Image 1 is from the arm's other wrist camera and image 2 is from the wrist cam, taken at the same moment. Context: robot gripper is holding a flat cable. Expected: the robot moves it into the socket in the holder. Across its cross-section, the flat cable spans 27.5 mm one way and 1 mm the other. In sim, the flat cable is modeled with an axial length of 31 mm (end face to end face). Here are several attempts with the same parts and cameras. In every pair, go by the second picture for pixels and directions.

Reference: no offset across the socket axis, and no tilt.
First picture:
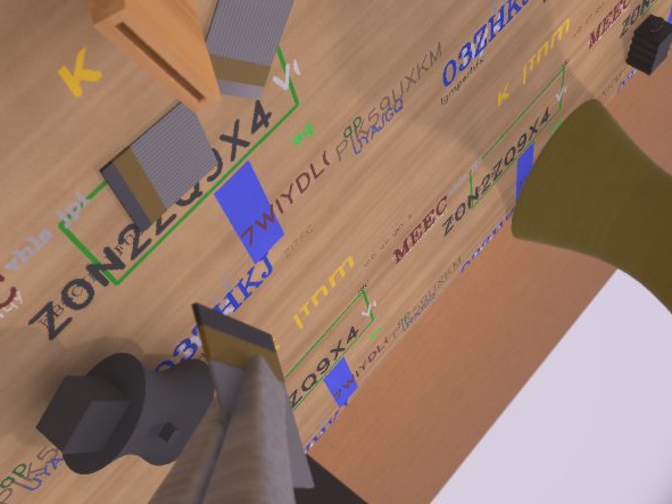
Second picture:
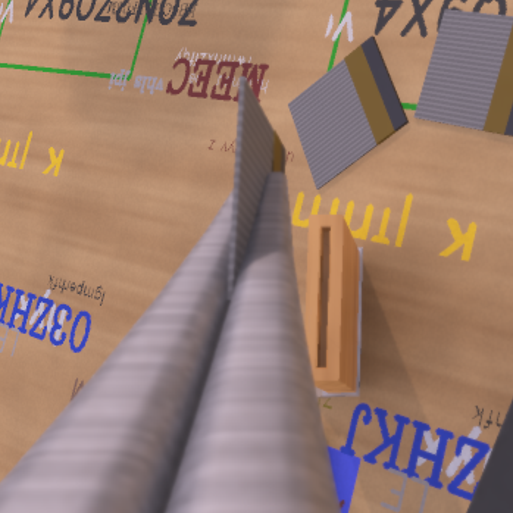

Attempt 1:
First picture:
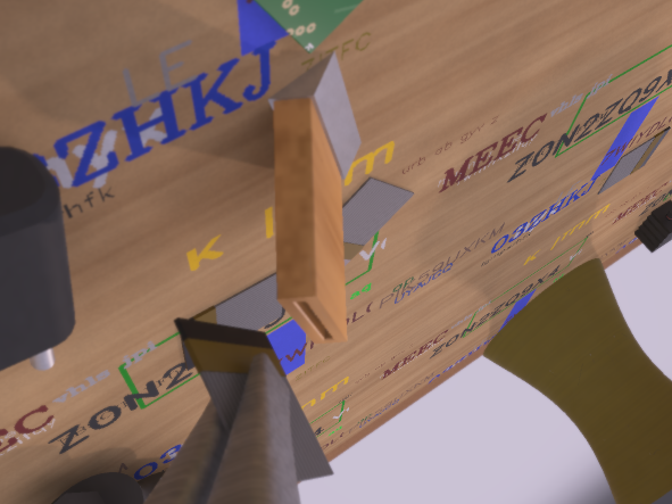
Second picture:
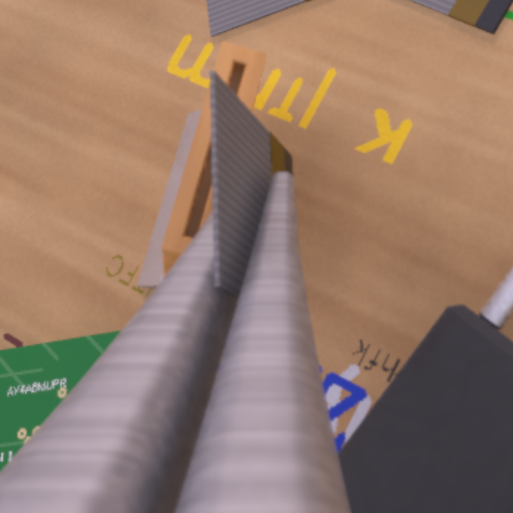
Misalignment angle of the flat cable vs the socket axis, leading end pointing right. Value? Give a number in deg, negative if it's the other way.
24

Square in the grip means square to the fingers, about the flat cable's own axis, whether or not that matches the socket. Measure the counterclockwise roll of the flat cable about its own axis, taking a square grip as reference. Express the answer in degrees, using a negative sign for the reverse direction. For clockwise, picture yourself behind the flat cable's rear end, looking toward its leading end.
6

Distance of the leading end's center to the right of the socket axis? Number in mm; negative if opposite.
11.8
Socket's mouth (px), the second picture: (216, 147)
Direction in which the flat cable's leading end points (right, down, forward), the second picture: [0.13, 0.32, 0.94]

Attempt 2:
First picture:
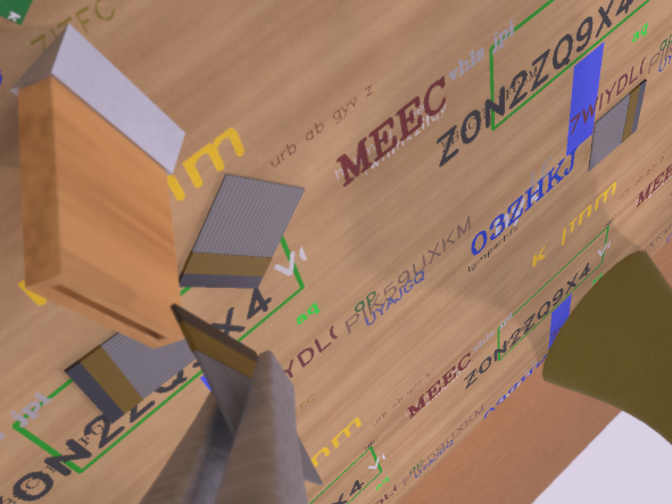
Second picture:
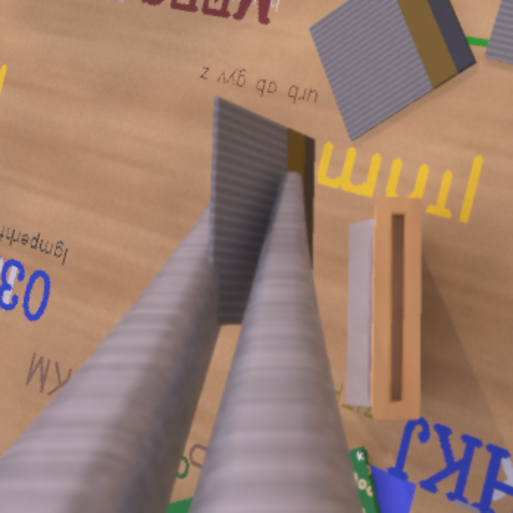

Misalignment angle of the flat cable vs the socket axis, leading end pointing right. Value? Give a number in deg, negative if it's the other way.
19

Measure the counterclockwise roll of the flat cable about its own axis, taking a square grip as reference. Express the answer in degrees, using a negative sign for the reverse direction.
0

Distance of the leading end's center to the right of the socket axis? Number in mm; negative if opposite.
-13.2
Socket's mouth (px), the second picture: (397, 306)
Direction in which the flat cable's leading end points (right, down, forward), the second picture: [0.22, 0.13, 0.97]

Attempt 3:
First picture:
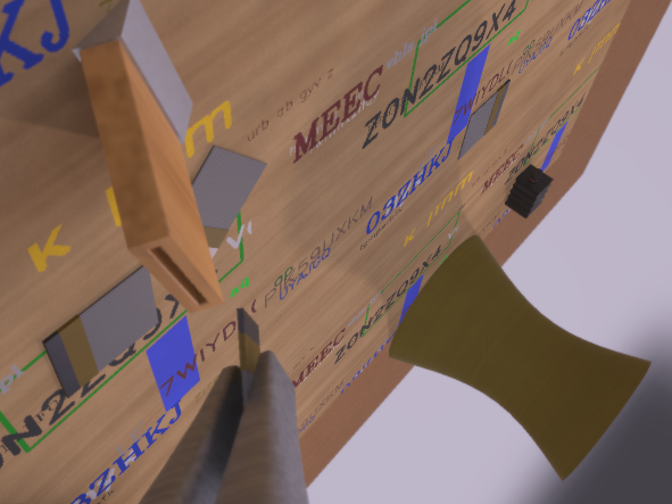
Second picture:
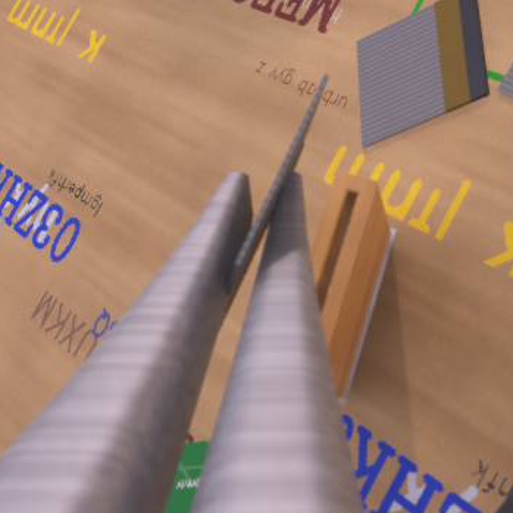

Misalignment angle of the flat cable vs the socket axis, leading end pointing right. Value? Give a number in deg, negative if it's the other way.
-16

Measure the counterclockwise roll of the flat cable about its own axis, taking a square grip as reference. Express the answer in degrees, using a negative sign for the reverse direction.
-19

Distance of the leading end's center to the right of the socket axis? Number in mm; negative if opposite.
-9.3
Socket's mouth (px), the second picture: (326, 275)
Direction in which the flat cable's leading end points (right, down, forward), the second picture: [-0.31, 0.38, 0.87]
